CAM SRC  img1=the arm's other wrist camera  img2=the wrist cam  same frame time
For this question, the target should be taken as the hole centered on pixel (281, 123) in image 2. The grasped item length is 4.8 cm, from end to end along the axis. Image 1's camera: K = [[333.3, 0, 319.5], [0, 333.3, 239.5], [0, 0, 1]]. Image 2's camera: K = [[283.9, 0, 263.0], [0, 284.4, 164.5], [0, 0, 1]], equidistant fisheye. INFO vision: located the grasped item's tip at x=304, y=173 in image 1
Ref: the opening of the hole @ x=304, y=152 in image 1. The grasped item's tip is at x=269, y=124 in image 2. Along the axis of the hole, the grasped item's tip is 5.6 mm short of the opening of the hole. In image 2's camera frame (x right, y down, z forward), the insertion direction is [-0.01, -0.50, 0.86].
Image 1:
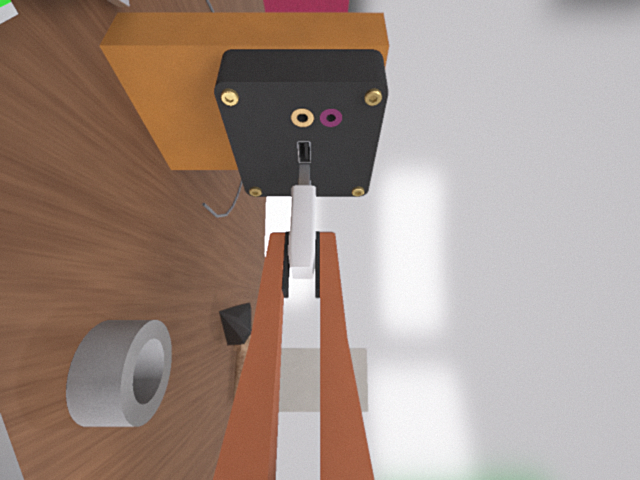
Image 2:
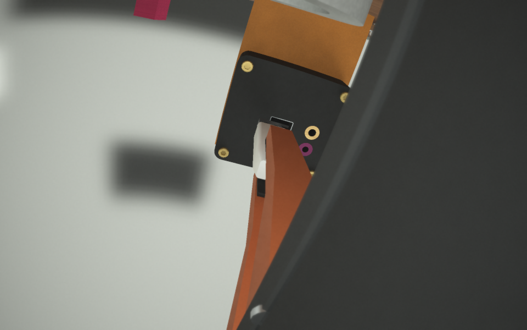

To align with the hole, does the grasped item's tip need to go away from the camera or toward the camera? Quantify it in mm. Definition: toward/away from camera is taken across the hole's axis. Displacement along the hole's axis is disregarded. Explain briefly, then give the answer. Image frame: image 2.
Image 2: leading end at x=269, y=124, hole at x=281, y=123
Image 1: leading end at x=304, y=173, hole at x=304, y=152
Let g be the gap along the axis, d the offset away from image 2's camera, and s the offset to the right in image 2
s ≈ -6.3 mm
In image 2 it looks -0.8 mm out along the axis: 0.38 g + 0.92 d + 0.05 s = -0.8
In image 1 it looks 8.8 mm out along the axis: 0.72 g - 0.33 d - 0.61 s = 8.8
Solving: g = 5.6 mm, d = -2.8 mm
=> away, 2.8 mm
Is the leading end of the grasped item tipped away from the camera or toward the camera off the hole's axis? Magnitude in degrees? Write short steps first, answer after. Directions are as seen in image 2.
If it were straight, the grasped item would be seen about 22° from end-on
It's seen about 22° from end-on
Its rear end leans 22 - 22 = 0°
=> 0°
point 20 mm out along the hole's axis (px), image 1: x=303, y=189
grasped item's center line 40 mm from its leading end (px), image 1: x=302, y=254
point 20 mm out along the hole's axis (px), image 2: x=283, y=139
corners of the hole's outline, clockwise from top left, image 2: x=271, y=116, x=293, y=122, x=290, y=130, x=269, y=124
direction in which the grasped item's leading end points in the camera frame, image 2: [-0.01, -0.50, 0.86]
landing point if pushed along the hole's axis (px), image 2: x=269, y=120
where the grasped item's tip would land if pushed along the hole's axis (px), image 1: x=305, y=163
